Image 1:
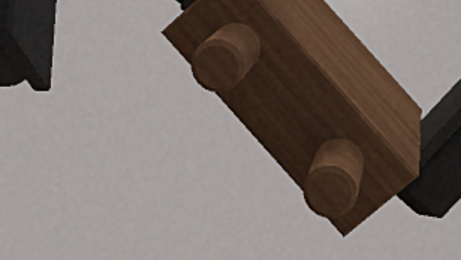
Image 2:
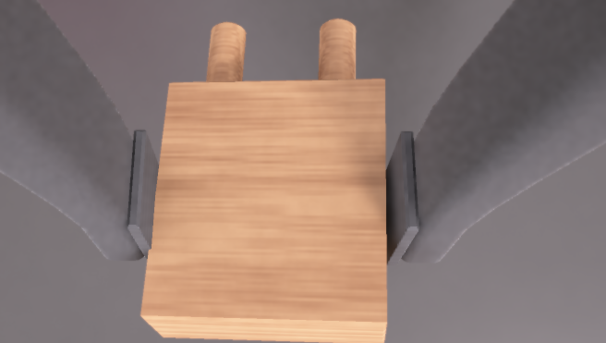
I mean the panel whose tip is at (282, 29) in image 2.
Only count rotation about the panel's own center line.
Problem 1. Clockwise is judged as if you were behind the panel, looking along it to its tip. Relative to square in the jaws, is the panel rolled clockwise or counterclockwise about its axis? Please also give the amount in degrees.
6° counterclockwise
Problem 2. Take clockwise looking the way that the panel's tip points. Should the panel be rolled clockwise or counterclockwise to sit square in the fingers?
clockwise
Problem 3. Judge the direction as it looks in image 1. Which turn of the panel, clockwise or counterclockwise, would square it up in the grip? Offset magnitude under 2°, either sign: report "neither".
counterclockwise
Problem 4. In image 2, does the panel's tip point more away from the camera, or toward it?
away
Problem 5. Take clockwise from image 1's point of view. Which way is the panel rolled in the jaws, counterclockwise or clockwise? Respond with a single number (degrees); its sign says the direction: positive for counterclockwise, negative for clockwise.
-6
